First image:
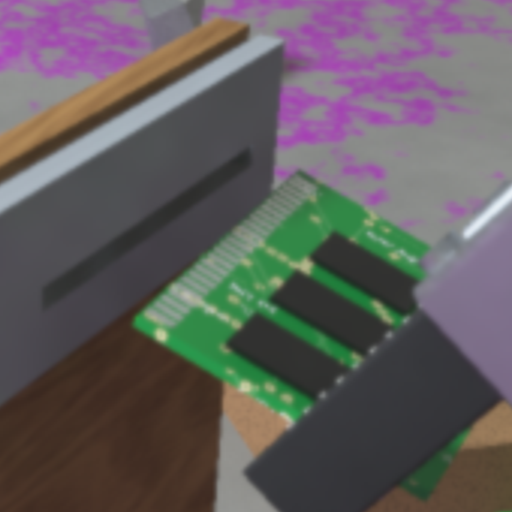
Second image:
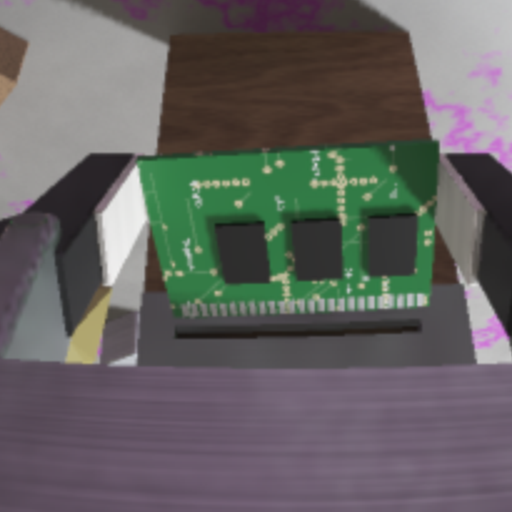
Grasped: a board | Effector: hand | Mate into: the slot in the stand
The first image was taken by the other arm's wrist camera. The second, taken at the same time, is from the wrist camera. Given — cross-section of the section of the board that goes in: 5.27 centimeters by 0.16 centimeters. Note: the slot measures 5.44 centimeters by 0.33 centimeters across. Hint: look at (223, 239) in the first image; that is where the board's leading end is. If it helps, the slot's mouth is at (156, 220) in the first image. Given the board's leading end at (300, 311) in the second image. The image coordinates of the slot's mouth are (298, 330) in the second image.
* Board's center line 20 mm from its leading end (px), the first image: (358, 320)
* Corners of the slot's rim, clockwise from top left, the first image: (42, 287), (252, 144), (251, 166), (42, 312)
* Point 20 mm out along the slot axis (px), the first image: (296, 259)
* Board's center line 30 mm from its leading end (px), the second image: (289, 192)
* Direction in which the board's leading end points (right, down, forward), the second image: [0.08, 0.82, 0.57]
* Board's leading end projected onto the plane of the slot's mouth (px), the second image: (299, 330)
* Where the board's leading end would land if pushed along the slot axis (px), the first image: (156, 221)
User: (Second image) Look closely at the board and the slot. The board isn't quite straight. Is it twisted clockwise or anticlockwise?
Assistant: clockwise
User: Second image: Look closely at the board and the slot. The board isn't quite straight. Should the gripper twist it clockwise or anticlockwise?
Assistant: anticlockwise
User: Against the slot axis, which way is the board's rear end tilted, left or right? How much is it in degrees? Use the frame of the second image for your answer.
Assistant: Left, 6°
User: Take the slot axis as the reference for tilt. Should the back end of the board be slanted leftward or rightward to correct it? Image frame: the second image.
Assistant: It should be slanted rightward.
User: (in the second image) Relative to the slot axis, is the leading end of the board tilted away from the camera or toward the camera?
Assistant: Toward
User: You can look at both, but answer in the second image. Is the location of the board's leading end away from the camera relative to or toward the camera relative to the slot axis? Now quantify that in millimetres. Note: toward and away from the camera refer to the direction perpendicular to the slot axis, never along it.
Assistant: 0.0 mm
